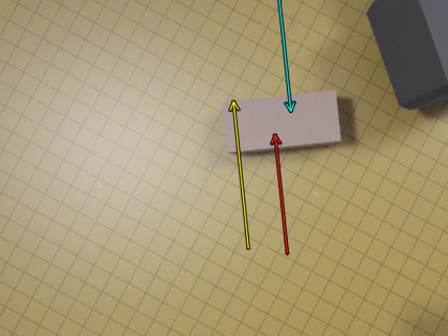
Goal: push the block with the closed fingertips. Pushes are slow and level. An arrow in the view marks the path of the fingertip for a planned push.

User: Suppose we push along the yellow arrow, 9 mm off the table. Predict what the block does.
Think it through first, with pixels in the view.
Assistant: The push goes from (248, 248) to (233, 101).
In the view, it goes mostly up.
The center of mass is at (282, 123).
The push's line passes left of the center of mass.
Pushing up, left of the center of mass, turns it clockwise.
Answer: It slides, and turns clockwise by about 60° (seen from above).
